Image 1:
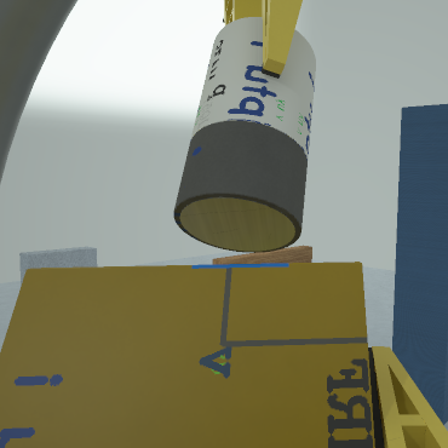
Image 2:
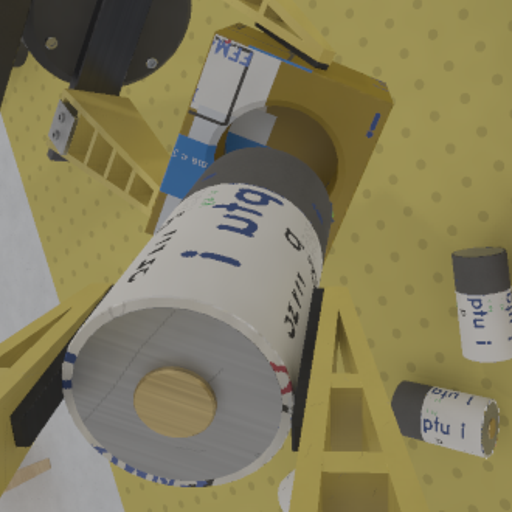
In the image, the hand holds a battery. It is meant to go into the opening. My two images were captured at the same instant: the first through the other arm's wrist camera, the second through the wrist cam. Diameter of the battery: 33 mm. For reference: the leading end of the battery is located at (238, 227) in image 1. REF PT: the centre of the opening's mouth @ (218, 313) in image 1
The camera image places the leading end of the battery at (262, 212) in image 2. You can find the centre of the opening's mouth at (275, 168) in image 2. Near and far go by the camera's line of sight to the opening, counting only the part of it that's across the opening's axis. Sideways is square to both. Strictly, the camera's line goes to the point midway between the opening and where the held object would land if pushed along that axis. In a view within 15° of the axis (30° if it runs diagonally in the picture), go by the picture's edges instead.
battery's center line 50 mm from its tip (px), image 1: (261, 85)
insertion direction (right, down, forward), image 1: [0.04, 0.87, -0.49]
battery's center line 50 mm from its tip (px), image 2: (200, 348)
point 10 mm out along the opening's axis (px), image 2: (270, 180)
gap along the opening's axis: 24 mm
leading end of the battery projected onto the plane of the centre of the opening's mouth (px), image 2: (274, 180)
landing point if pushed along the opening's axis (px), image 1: (232, 314)

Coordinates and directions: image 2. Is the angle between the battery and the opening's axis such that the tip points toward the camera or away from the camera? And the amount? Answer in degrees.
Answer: toward, 5°

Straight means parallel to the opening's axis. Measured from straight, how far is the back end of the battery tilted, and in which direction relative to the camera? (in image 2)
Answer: 5°, away from the camera

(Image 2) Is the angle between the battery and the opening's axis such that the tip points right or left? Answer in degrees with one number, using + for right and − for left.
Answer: +2

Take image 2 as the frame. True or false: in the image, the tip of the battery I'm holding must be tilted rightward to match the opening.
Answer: False

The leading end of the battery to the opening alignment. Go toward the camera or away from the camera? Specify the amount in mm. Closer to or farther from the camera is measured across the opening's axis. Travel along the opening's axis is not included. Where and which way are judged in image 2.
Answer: toward, 3 mm

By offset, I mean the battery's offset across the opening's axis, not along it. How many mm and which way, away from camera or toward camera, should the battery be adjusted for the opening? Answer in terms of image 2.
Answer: 3 mm toward the camera.
